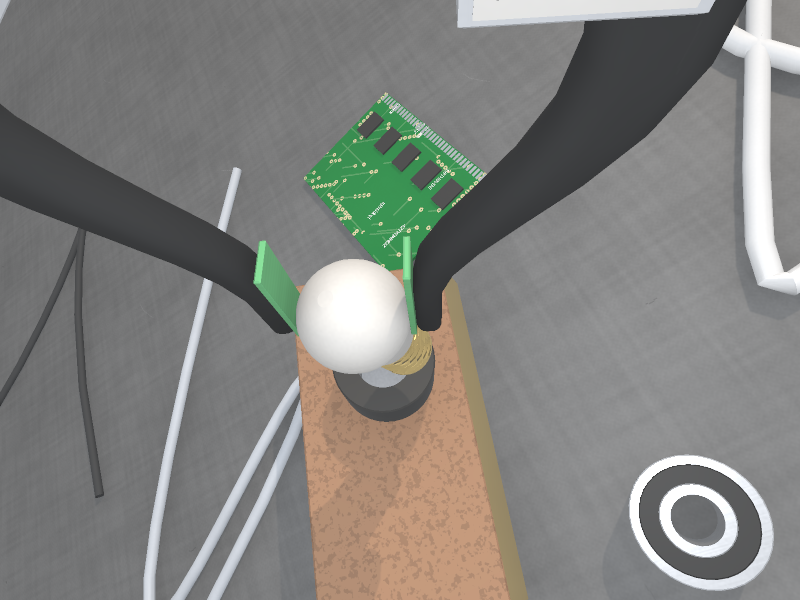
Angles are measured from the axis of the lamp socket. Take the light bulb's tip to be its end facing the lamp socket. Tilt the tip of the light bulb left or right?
Left

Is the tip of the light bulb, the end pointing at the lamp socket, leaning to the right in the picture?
Yes

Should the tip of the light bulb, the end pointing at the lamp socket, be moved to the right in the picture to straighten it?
No

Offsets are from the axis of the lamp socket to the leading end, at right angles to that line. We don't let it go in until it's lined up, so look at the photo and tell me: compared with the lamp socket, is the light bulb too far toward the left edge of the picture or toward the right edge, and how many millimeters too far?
Toward the right edge, 6.6 mm

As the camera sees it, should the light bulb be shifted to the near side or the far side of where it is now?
the far side

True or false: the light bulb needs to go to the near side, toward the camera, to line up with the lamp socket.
False

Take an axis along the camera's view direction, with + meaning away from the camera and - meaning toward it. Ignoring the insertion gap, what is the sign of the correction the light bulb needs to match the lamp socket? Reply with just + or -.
+
